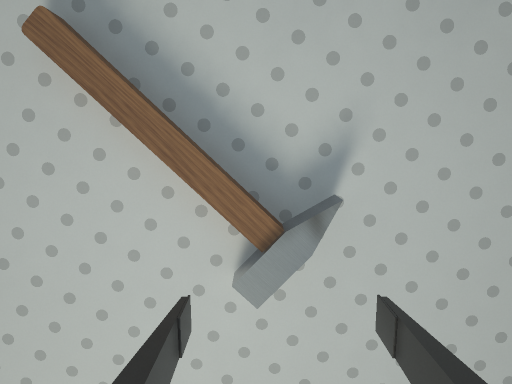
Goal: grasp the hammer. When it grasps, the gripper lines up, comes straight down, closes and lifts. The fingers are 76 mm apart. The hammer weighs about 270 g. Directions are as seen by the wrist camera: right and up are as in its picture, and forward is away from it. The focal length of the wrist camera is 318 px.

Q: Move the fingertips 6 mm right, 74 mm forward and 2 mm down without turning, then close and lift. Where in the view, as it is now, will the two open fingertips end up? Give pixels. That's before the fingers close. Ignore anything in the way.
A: [223, 272] and [342, 272]

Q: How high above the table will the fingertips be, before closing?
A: 10 mm

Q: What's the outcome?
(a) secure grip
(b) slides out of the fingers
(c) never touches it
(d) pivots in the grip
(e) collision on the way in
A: a

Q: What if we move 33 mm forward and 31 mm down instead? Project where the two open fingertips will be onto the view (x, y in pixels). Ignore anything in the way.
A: [204, 349] and [351, 349]

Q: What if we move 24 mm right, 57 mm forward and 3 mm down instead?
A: [251, 281] and [379, 281]

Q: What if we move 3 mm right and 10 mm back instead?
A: [193, 323] and [393, 322]

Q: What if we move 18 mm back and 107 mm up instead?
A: [180, 31] and [395, 29]
